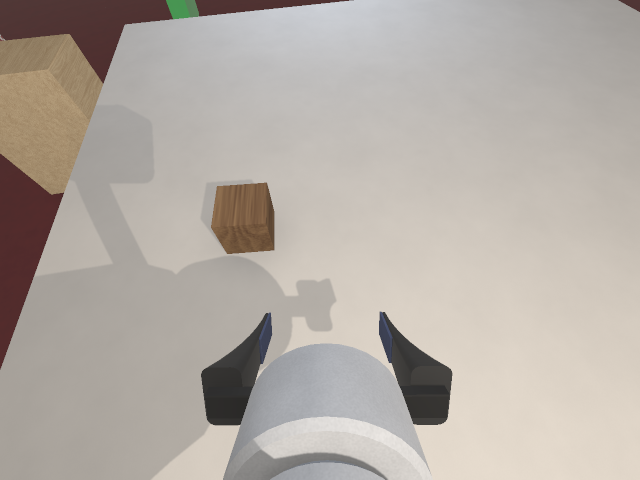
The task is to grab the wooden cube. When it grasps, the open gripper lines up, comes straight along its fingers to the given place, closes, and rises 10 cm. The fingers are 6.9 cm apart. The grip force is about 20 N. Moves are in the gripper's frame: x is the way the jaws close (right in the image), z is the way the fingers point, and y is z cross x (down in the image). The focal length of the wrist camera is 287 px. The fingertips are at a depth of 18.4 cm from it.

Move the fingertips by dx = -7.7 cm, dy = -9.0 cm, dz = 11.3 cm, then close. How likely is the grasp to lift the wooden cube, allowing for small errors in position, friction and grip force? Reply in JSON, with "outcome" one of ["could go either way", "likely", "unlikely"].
{"outcome": "could go either way"}
